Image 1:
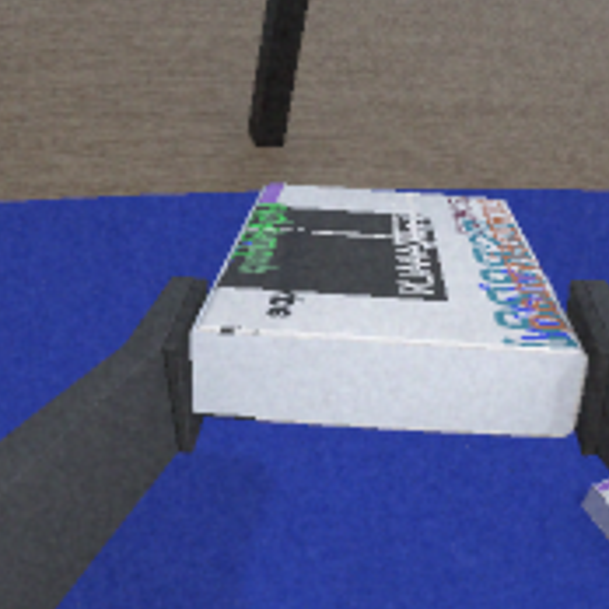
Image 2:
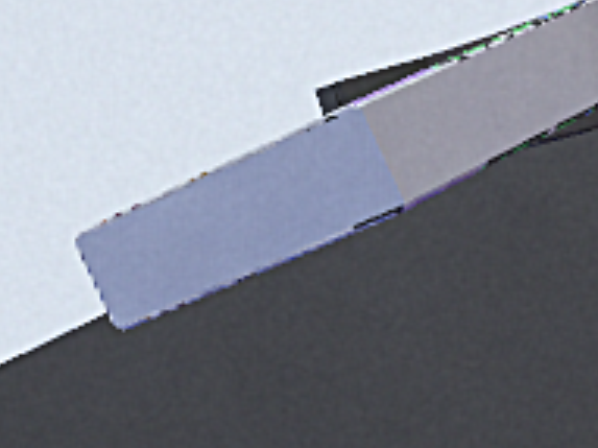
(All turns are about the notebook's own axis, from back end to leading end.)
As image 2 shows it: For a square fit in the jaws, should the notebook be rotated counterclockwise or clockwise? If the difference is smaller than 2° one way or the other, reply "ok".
Clockwise
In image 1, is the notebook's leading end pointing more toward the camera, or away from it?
Away
